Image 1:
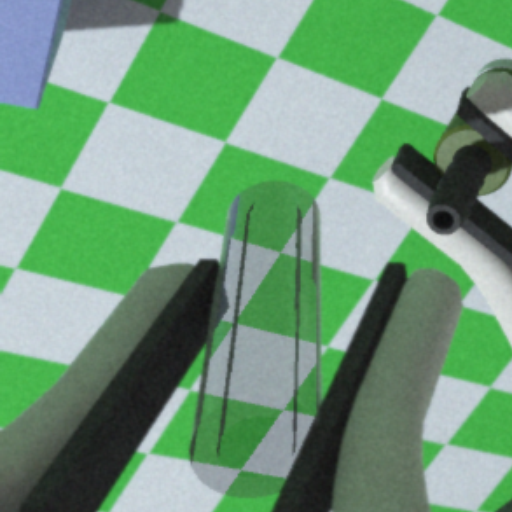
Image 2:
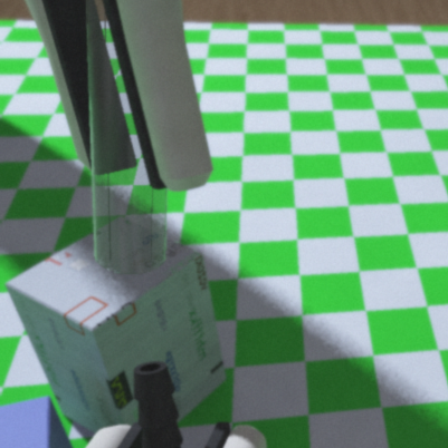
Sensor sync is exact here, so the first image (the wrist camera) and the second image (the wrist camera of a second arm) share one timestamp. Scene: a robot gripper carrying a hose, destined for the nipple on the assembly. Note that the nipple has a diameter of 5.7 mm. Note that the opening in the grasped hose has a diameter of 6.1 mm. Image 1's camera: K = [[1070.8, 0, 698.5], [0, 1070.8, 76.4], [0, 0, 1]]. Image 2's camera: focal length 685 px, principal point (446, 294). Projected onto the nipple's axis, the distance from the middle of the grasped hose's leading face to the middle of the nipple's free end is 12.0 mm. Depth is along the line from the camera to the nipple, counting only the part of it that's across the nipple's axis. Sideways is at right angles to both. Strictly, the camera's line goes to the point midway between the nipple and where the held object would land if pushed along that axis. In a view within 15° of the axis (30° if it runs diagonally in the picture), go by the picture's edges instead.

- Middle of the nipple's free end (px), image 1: (443, 220)
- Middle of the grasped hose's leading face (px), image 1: (274, 219)
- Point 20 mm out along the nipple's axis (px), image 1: (399, 307)
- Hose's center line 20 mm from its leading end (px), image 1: (267, 310)
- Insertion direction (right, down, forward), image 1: [0.02, -0.36, 0.93]
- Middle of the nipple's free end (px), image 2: (150, 367)
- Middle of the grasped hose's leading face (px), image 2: (130, 257)
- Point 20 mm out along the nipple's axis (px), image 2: (127, 232)
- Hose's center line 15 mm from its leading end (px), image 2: (130, 172)
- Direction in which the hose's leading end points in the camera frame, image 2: [-0.24, 0.82, 0.52]
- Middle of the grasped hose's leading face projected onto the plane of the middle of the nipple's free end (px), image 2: (142, 327)
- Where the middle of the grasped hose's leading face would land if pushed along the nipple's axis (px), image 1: (311, 173)
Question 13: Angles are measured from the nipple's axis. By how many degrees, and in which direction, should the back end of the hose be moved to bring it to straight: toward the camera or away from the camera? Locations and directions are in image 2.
18°, away from the camera
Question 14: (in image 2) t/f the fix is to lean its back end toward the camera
false
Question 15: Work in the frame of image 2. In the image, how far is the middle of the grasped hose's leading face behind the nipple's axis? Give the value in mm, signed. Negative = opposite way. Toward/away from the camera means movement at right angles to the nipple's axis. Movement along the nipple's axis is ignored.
17.6
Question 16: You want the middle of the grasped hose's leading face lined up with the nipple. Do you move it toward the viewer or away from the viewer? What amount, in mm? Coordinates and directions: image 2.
17.6 mm toward
